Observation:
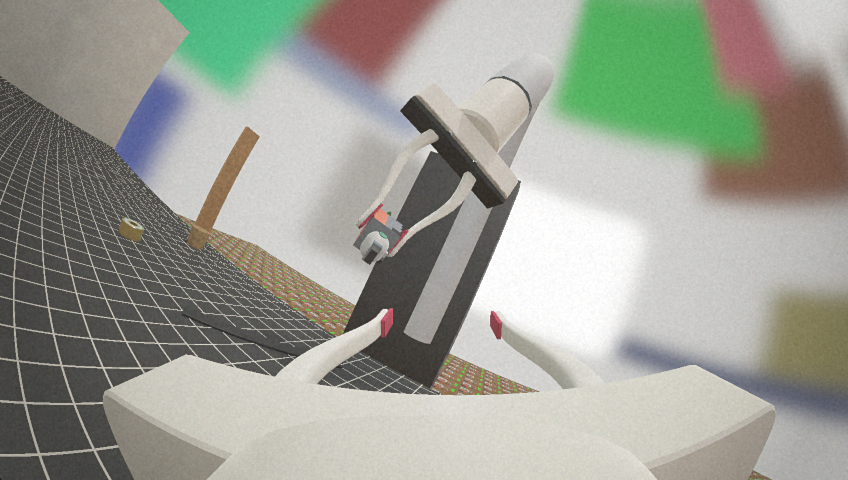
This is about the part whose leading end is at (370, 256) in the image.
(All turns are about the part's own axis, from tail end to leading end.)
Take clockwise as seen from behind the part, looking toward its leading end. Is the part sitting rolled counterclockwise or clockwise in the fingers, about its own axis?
Clockwise
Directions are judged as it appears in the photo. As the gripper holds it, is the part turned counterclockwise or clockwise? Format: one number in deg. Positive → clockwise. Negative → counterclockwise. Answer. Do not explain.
-10.0
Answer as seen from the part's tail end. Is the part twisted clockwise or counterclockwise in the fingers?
Clockwise
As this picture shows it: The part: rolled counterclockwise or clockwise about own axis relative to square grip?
Counterclockwise
